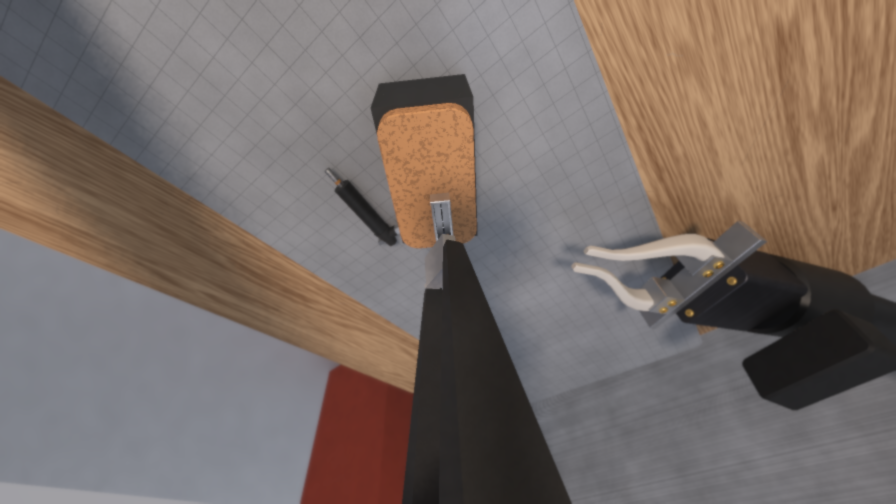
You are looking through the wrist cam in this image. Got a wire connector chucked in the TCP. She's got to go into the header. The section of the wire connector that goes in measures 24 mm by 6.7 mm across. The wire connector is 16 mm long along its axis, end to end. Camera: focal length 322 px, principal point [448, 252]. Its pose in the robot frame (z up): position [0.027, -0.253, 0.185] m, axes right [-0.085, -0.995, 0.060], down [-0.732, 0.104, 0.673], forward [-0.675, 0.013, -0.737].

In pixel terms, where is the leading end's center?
[439, 247]

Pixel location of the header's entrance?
[442, 223]

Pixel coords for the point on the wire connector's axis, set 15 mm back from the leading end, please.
[441, 275]

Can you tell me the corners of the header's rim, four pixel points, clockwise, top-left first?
[433, 204], [447, 203], [451, 239], [438, 241]

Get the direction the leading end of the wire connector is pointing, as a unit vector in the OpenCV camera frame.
[-0.09, -0.87, 0.49]

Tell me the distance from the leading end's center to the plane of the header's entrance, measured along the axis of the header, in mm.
20.5 mm

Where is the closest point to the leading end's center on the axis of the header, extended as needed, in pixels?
[444, 248]

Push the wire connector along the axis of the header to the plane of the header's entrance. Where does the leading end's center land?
[437, 221]

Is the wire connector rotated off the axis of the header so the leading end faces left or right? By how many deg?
Left, 1°

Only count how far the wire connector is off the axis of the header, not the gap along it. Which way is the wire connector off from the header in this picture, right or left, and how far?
Left, 2.8 mm

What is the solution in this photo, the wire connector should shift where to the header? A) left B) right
B

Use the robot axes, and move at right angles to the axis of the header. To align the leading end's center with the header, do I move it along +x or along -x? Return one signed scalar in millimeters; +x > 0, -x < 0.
-1.3

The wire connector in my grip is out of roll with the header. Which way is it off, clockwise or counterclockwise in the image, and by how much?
Clockwise, by 27°.

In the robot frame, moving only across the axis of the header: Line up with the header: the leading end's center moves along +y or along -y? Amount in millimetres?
-y, 2.7 mm

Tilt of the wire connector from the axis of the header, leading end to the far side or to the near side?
Near side

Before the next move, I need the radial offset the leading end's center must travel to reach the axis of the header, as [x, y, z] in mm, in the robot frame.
[-1.3, -2.7, 0.0]

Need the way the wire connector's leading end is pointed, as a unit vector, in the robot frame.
[0.31, 0.00, -0.95]

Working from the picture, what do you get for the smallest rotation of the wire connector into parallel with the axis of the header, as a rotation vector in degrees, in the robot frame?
[0, 18, 0]
